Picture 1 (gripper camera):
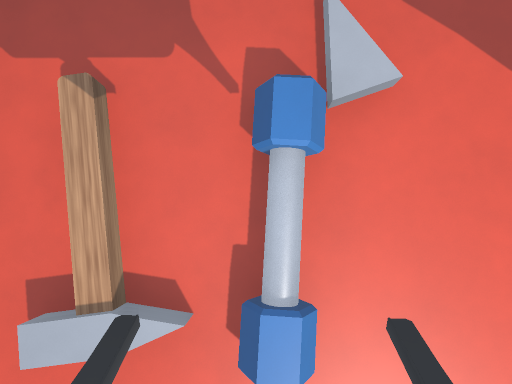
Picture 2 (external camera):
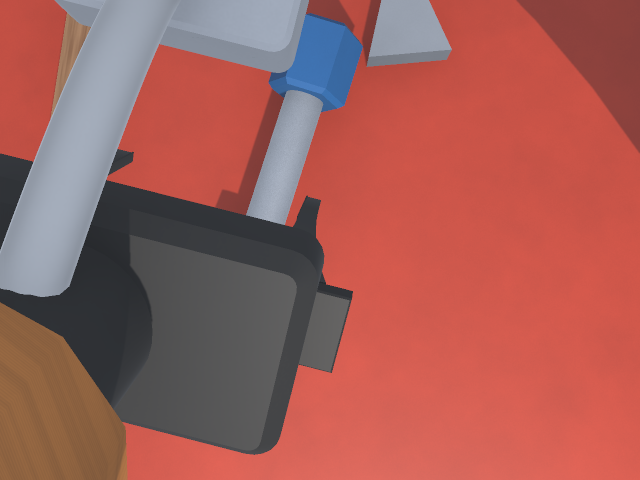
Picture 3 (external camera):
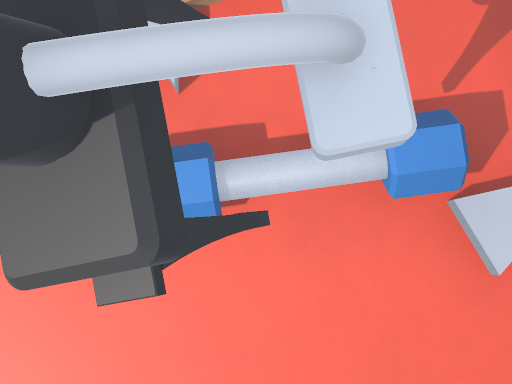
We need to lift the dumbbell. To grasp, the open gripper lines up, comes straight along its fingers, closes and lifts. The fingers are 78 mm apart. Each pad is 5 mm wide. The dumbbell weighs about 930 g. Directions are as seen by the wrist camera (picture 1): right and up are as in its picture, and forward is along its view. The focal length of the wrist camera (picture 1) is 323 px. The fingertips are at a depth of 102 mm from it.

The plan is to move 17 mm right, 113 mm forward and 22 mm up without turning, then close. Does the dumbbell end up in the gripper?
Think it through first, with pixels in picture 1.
Open fingertips: (226, 220) and (344, 221)
Their height above the table: 22 mm
Way in: clear.
The fingers overlap it by 13 mm from their tips.
Width at the pads: 23 mm
Once gripped, the pads press on it about 5° from head-on.
Weight: about 930 g
Center of mass: (283, 225)
The pads can hold that.
Answer: Yes
